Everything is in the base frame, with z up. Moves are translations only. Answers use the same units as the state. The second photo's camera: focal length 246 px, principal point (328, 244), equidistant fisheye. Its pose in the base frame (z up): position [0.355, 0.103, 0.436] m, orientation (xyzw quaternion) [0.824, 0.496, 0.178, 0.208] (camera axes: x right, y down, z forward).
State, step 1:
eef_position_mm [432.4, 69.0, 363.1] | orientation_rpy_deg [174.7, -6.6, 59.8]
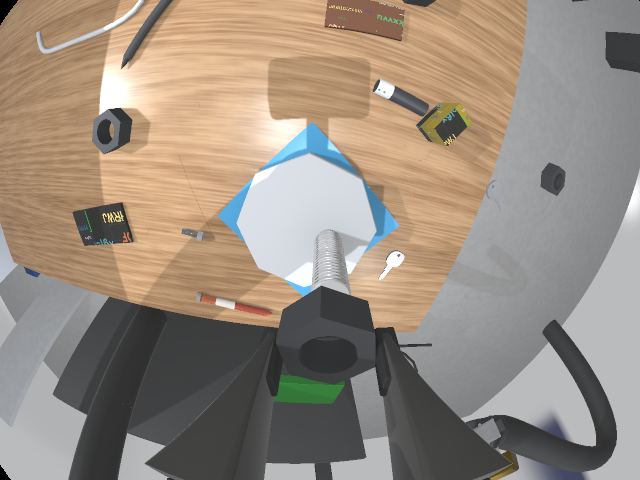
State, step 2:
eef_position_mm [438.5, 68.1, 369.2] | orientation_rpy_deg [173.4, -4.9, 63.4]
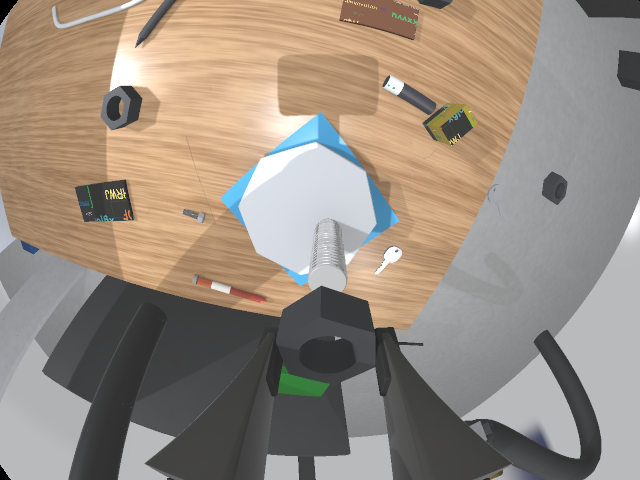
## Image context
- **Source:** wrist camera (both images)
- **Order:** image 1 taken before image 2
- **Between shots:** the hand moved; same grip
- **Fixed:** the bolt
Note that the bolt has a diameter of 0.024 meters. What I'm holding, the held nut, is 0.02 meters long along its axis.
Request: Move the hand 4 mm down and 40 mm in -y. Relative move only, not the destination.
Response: [0.0, -40.0, -4.0]
